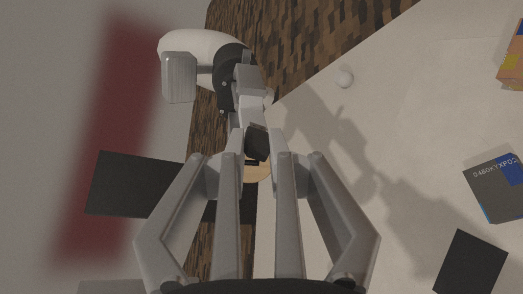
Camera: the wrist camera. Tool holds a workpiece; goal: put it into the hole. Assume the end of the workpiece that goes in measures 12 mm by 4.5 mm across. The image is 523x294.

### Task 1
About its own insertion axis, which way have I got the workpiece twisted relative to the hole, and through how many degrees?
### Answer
Clockwise, through 12 degrees.
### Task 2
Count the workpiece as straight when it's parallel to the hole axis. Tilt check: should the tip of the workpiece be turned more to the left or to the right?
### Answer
left
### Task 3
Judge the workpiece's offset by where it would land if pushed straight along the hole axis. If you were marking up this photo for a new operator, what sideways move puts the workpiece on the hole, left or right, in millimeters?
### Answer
Left, 11.8 mm
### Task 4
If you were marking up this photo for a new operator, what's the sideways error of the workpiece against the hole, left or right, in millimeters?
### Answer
Right, 11.8 mm
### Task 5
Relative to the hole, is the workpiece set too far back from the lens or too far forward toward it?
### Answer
Too far forward toward the lens, 26.8 mm.
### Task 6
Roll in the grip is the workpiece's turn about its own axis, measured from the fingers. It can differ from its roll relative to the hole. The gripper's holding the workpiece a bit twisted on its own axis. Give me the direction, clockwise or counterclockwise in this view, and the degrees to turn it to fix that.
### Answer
Counterclockwise, 20°
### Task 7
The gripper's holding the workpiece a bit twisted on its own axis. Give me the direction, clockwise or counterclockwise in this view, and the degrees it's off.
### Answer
Clockwise, 20°
